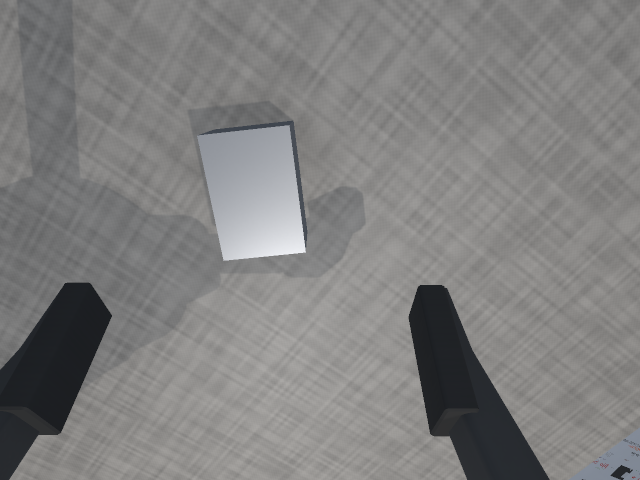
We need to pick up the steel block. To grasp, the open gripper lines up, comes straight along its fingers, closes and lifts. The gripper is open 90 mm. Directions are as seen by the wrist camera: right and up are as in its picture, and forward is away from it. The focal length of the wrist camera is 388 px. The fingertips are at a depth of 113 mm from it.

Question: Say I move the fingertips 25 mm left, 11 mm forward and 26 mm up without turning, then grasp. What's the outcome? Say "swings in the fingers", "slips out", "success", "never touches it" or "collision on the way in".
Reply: never touches it

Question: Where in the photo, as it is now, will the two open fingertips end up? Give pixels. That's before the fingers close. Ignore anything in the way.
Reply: (43, 211) and (325, 214)
